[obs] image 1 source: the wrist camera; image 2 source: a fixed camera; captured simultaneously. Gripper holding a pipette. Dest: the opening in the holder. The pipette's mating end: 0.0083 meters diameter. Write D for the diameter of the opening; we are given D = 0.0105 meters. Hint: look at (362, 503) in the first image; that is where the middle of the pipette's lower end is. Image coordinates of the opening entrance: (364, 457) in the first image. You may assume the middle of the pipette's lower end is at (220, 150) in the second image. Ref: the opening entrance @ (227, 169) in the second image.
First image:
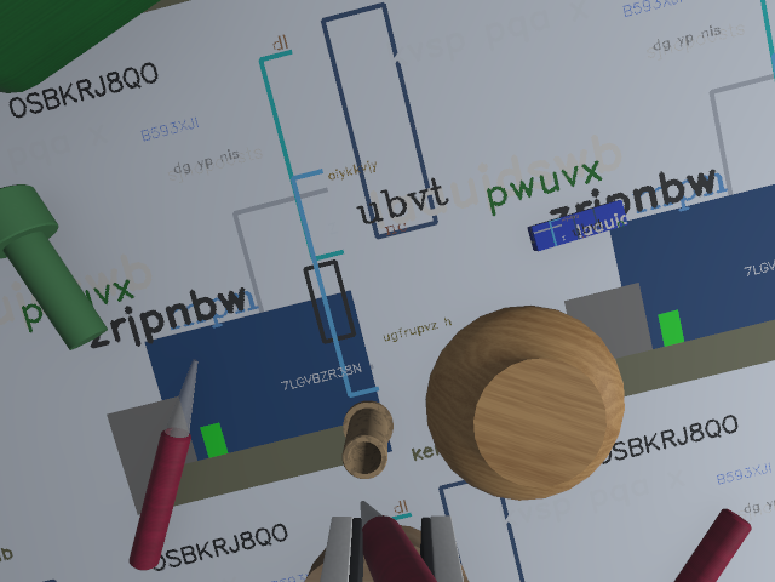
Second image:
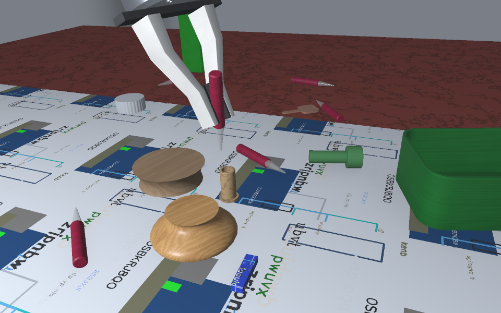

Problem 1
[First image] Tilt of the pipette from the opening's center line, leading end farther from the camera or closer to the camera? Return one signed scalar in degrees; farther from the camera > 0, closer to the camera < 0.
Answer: 11
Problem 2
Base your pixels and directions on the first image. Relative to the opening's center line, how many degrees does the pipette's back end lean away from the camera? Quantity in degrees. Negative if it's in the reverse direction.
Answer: -11
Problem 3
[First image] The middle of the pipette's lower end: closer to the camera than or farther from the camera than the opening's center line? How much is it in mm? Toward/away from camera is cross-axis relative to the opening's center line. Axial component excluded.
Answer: 5.8 mm farther
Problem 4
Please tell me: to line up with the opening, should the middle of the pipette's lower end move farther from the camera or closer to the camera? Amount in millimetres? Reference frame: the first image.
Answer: 5.8 mm closer
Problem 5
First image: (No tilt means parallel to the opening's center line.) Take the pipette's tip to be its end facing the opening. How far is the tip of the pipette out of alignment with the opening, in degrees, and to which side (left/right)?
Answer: 10 degrees, left
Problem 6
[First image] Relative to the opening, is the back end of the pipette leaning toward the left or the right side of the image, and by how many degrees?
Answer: Toward the right side, 10 degrees
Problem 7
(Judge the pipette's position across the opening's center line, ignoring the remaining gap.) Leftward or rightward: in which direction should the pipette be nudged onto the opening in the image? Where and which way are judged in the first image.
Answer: Leftward
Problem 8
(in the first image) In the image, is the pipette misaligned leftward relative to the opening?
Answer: No
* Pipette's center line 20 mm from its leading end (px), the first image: (375, 527)
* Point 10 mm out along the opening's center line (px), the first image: (363, 471)
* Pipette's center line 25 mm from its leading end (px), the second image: (219, 127)
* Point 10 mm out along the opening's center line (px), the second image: (226, 159)
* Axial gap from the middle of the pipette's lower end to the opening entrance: 18.1 mm
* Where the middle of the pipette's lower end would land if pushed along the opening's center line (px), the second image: (222, 167)
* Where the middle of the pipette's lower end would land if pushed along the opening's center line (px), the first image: (365, 475)
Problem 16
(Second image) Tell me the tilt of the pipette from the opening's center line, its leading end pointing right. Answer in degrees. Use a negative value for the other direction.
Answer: 0
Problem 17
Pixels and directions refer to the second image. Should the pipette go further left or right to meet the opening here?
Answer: right
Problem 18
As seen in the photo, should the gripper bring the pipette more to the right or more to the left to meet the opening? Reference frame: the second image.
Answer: It should bring it more to the right.
